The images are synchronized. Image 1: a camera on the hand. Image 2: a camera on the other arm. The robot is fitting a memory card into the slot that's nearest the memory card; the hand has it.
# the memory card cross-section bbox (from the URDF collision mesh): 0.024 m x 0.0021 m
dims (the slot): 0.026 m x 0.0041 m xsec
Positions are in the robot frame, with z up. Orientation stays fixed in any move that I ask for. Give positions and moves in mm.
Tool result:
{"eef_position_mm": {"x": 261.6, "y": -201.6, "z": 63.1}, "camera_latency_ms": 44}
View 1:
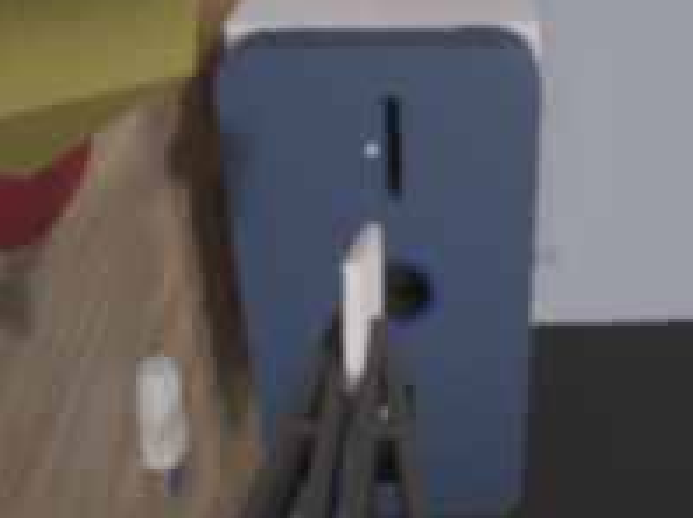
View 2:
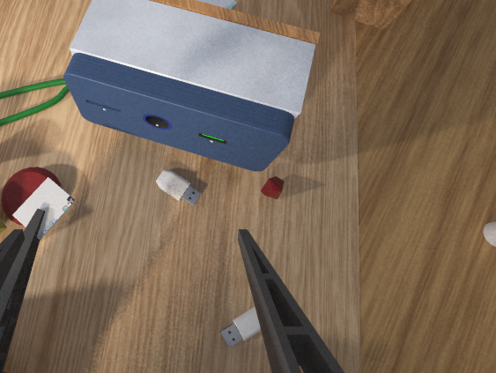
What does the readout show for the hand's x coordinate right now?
261.6

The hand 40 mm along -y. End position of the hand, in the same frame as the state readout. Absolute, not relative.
{"x": 261.6, "y": -241.6, "z": 63.1}
